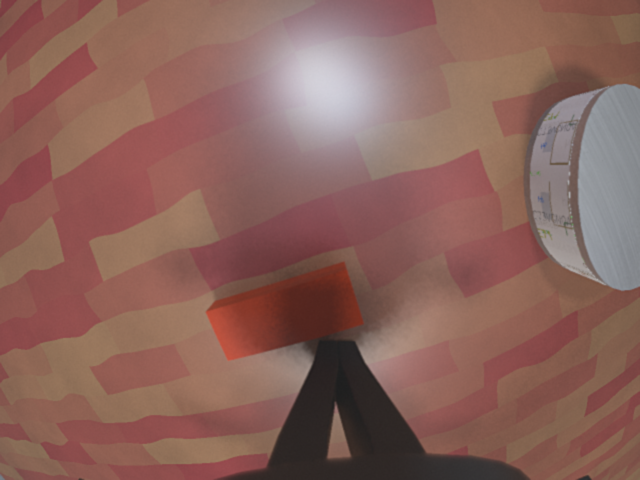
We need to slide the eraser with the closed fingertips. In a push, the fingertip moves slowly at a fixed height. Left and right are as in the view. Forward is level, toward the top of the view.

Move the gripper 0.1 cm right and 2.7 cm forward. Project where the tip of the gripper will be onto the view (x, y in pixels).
[339, 301]

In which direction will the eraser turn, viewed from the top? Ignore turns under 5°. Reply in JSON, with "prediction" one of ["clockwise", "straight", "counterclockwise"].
{"prediction": "counterclockwise"}

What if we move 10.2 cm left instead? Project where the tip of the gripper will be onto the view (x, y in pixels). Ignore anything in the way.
[115, 347]

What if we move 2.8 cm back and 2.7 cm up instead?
[337, 456]

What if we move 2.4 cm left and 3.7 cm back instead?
[281, 426]
